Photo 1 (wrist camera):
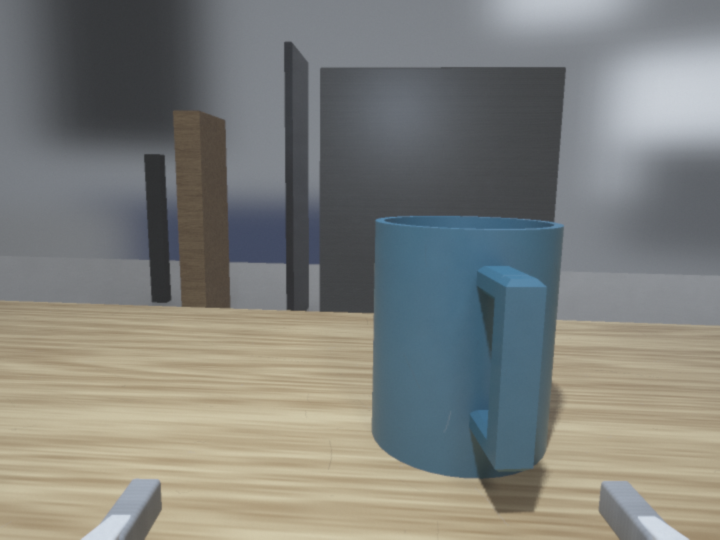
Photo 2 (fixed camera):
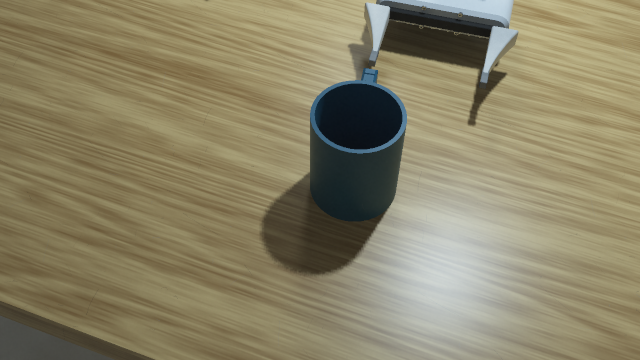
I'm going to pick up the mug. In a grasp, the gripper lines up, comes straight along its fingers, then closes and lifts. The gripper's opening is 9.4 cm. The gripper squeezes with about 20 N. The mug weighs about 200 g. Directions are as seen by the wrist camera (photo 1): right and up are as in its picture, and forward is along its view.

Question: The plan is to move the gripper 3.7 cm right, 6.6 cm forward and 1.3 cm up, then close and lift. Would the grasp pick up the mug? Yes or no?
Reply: Yes
